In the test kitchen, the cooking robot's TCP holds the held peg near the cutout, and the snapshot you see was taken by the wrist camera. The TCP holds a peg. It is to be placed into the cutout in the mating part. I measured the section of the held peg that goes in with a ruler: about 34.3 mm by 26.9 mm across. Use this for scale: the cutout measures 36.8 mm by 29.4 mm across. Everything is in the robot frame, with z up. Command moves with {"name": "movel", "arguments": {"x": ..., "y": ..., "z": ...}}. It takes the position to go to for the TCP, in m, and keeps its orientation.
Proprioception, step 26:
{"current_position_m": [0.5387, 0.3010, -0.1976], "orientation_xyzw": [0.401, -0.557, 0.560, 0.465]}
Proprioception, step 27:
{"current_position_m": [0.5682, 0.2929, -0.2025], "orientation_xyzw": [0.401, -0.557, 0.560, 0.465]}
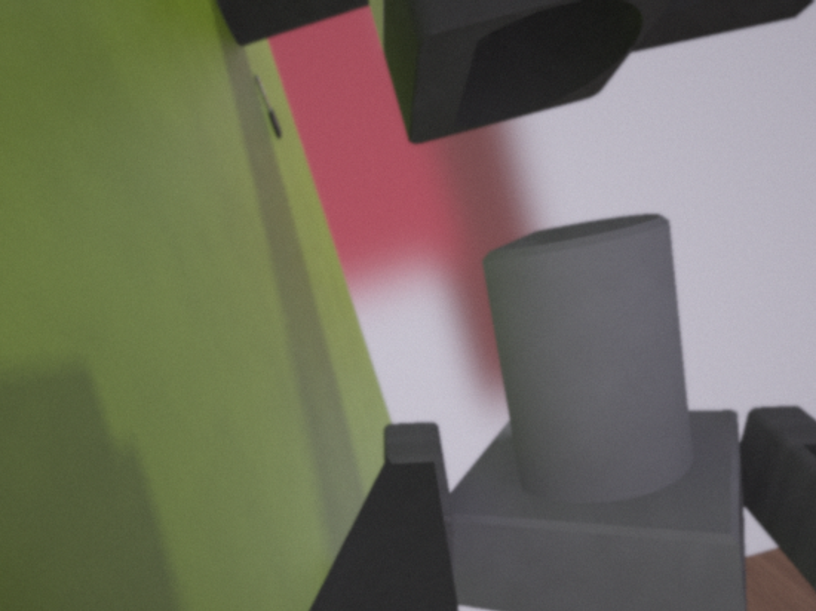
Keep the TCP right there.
{"name": "movel", "arguments": {"x": 0.5682, "y": 0.2929, "z": -0.2025}}
